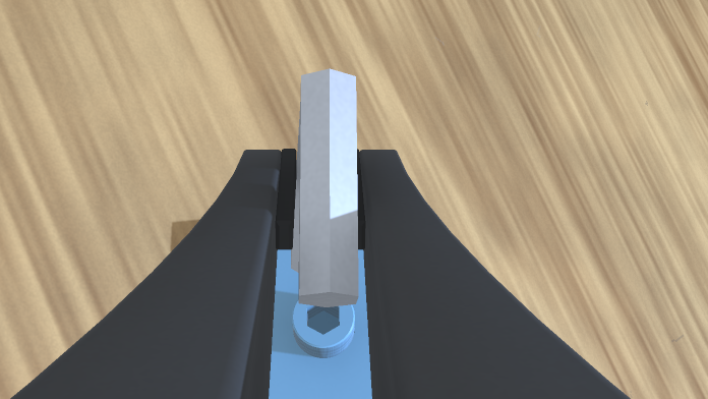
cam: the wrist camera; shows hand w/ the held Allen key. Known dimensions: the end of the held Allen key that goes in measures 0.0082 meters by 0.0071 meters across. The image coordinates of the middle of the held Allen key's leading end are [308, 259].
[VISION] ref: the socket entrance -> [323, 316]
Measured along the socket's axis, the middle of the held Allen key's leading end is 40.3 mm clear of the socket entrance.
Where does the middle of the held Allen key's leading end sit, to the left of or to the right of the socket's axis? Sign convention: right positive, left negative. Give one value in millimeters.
-2.2

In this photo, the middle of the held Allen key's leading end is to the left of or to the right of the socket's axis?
Left

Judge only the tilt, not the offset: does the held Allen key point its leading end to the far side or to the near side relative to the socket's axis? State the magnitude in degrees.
Far side, 5 deg

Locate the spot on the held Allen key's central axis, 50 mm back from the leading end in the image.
[320, 170]

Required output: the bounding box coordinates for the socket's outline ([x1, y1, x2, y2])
[306, 299, 339, 333]

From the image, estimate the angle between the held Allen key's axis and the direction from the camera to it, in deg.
16 deg

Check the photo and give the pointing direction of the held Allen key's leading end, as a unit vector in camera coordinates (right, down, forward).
[-0.05, 0.34, 0.94]

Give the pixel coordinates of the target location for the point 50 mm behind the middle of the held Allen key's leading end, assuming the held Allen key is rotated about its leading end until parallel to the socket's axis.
[299, 147]

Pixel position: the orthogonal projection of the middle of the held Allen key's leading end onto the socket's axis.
[319, 258]

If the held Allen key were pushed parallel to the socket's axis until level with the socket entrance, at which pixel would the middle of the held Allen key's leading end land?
[313, 317]
